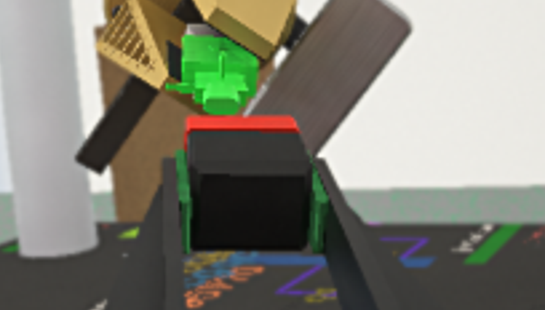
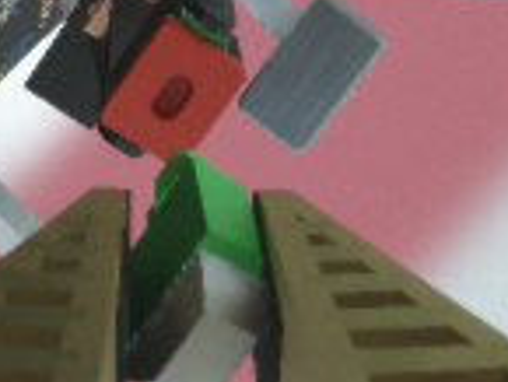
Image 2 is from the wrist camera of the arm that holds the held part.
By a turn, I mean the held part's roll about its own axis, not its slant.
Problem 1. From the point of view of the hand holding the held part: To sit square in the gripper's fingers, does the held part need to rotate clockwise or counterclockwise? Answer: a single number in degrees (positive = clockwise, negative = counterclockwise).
-30.5
